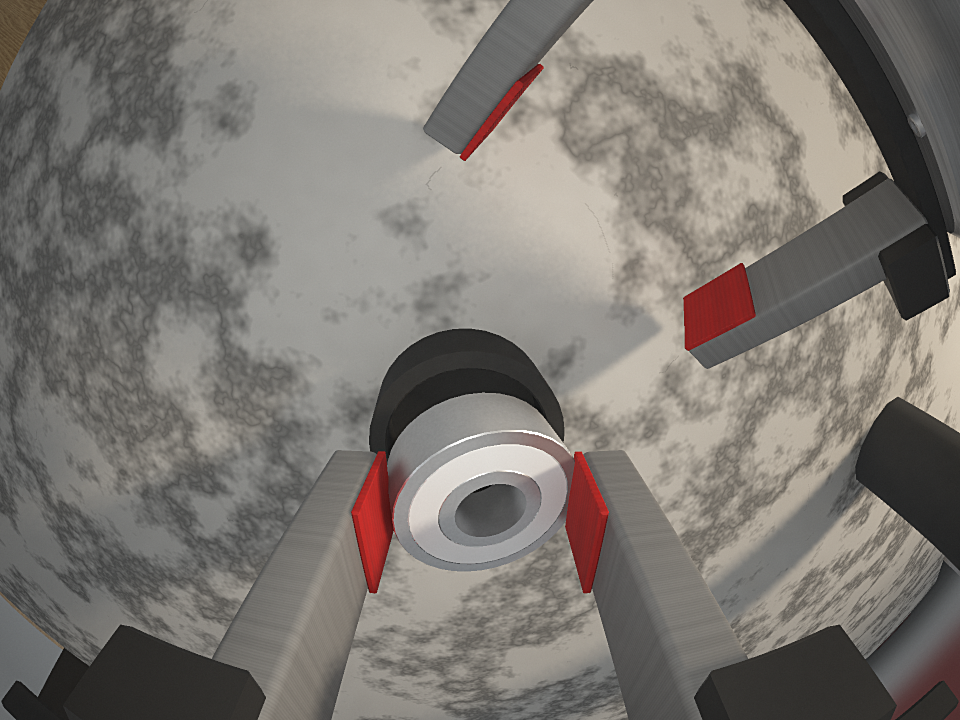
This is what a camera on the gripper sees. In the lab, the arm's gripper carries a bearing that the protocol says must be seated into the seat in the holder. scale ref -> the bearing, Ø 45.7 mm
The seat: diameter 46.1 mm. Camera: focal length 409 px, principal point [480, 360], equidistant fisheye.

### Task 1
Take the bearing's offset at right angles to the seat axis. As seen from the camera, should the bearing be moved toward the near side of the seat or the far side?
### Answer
near
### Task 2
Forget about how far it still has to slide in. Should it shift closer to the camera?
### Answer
Yes
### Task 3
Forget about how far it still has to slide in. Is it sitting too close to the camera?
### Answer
No
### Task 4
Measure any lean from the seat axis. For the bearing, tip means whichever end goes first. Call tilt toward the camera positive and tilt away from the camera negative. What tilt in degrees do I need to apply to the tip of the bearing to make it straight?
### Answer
-6°
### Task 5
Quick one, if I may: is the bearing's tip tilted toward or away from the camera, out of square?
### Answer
Toward
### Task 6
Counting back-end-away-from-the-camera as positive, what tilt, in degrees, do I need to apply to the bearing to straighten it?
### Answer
-6 degrees
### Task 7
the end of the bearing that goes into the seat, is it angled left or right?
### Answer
left
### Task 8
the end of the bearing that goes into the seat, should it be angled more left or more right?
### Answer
right
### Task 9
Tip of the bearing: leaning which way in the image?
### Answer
Left
